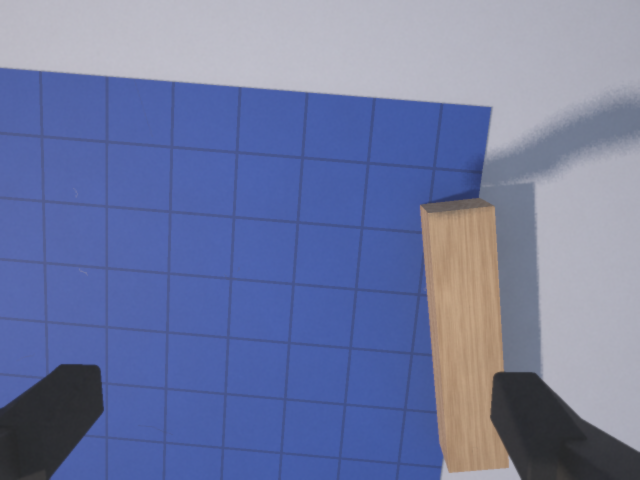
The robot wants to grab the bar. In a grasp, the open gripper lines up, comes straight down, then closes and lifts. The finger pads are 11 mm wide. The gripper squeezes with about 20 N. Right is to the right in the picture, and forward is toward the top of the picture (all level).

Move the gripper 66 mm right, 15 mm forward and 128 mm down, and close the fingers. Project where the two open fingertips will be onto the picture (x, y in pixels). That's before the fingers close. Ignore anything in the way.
(354, 232) and (565, 234)

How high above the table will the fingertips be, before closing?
17 mm

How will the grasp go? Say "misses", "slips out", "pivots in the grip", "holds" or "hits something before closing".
holds

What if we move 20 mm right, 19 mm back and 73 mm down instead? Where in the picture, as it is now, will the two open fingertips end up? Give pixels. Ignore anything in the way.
(237, 347) and (491, 351)

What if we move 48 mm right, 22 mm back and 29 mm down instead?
(301, 414) and (622, 421)

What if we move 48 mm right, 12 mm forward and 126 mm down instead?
(314, 239) and (525, 241)

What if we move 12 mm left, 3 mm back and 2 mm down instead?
(60, 393) and (438, 401)

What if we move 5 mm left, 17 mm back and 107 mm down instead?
(194, 310) and (413, 314)
